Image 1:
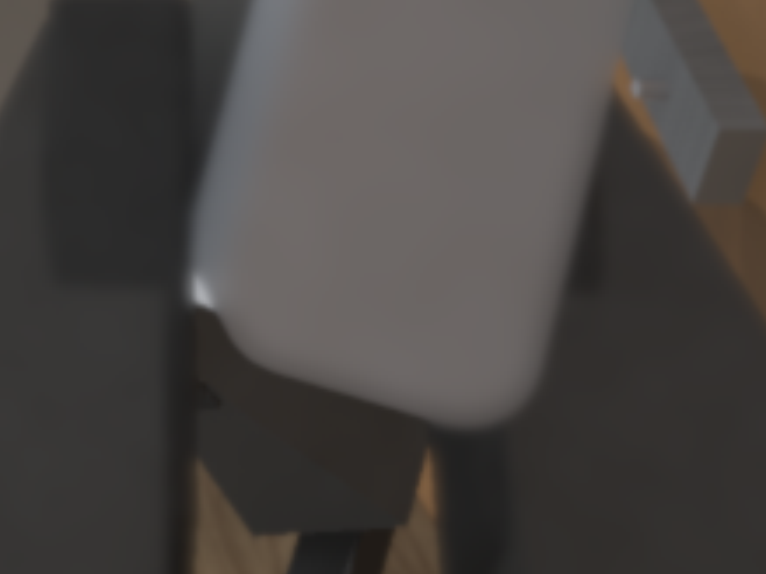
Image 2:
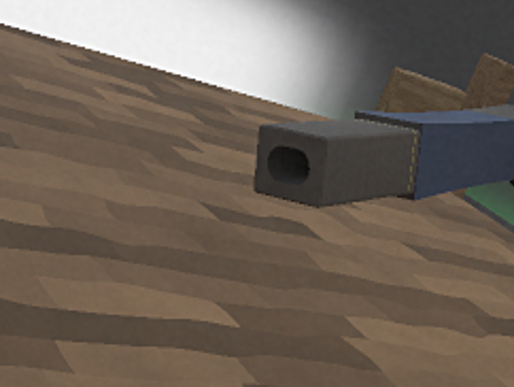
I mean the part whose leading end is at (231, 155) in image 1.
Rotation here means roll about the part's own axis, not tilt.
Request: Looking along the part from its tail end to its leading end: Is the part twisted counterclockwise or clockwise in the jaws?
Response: clockwise
